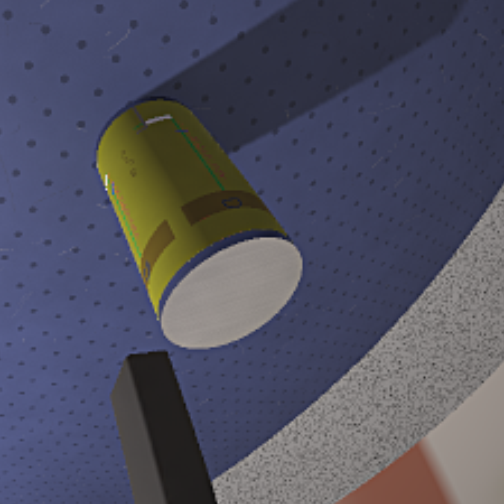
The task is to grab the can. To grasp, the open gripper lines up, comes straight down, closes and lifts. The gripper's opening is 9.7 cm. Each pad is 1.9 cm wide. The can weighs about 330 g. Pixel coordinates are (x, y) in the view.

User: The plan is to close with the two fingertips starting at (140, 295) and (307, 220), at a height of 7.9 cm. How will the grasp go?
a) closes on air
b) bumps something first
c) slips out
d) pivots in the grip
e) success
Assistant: c
